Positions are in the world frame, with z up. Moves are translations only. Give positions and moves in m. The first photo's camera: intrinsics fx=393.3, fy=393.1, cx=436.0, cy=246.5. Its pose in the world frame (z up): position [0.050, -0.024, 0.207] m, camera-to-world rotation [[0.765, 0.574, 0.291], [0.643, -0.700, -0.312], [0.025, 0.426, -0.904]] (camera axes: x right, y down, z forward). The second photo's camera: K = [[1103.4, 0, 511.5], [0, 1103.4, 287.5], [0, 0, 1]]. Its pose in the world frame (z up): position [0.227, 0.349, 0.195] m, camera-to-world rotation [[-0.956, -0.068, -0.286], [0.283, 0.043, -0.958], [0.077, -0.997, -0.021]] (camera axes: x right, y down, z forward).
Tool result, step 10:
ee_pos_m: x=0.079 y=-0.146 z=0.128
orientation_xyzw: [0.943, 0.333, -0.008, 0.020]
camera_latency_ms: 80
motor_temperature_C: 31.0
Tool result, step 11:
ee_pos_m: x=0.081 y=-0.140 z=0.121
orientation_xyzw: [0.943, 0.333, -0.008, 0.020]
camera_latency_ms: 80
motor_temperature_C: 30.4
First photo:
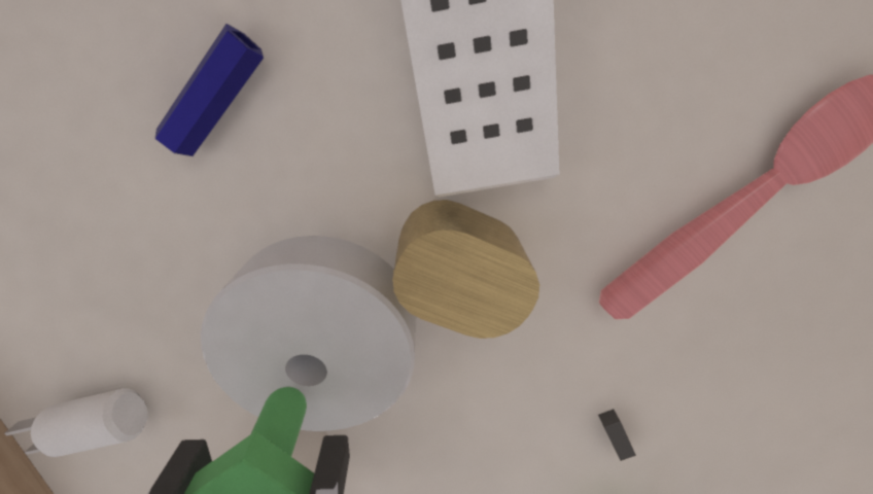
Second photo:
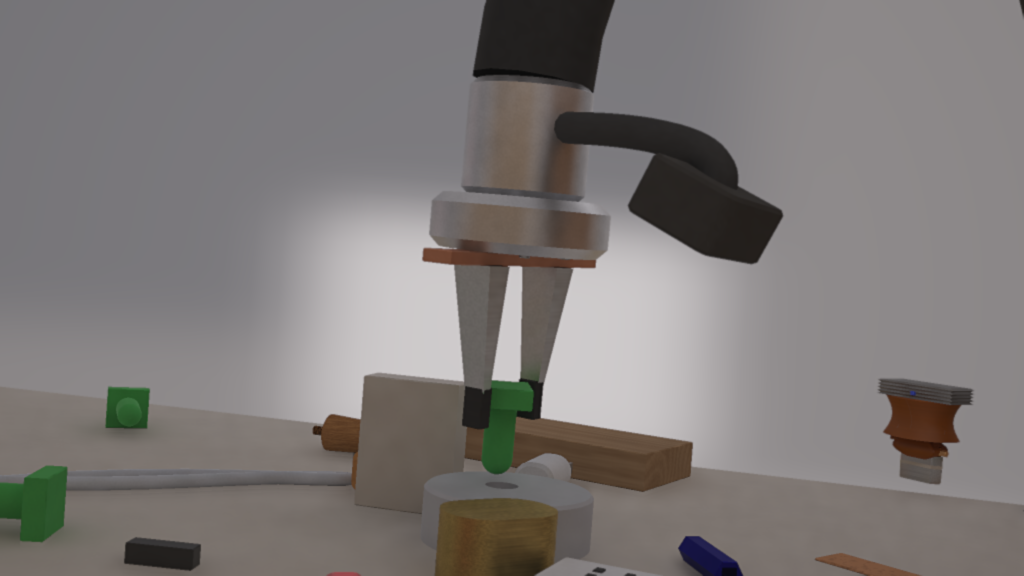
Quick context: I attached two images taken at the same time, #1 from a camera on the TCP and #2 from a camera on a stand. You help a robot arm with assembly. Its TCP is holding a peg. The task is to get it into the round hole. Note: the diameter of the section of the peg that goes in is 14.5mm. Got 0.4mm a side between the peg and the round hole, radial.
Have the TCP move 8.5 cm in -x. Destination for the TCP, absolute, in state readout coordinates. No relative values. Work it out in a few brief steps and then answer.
Now at x=0.081 y=-0.140 z=0.121
Move by x=-0.085 y=0.000 z=0.000
x: 0.081 - 0.085 = -0.004
y: -0.140 + 0.000 = -0.140
z: 0.121 + 0.000 = 0.121
=> x=-0.004 y=-0.140 z=0.121

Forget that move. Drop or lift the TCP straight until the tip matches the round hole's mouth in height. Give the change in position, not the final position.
x=0.000 y=0.000 z=-0.003

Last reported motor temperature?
30.4 C

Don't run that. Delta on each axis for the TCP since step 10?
x=0.002 y=0.006 z=-0.007

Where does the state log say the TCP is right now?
x=0.081 y=-0.140 z=0.121
